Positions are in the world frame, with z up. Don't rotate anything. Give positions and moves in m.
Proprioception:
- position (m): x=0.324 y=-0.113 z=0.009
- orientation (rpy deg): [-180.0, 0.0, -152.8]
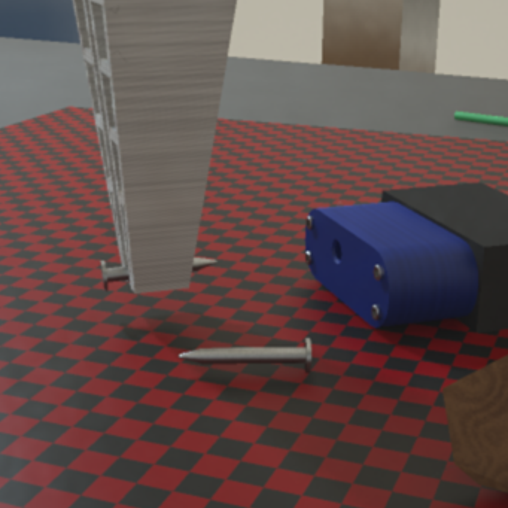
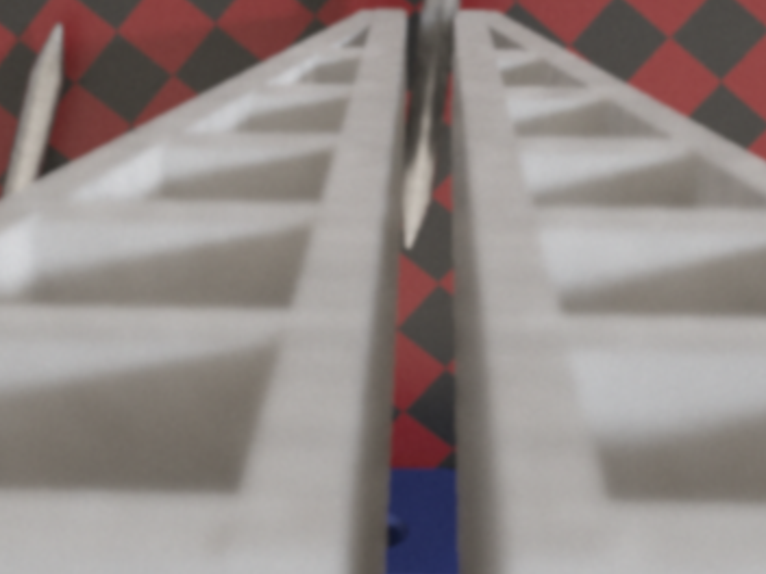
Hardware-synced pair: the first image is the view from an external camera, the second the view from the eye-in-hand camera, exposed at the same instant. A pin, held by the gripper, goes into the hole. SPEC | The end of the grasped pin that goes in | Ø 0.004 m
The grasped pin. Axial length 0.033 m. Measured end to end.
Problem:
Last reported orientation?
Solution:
[-180.0, 0.0, -152.8]
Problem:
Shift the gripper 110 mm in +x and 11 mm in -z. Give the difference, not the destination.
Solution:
x=0.110 y=0.000 z=-0.011
